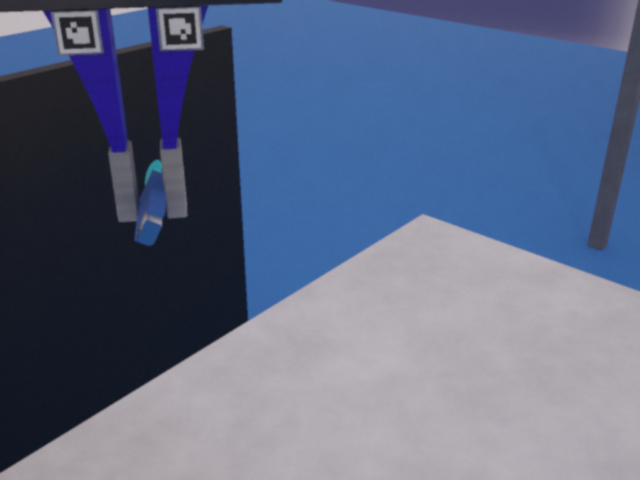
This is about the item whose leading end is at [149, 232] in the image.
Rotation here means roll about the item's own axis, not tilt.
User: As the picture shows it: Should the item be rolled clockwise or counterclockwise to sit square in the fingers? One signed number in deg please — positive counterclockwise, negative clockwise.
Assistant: 27
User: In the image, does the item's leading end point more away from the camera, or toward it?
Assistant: toward
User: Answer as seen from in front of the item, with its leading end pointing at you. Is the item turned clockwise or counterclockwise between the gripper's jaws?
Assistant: clockwise
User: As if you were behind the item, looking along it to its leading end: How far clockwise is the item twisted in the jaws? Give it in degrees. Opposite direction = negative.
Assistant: -27
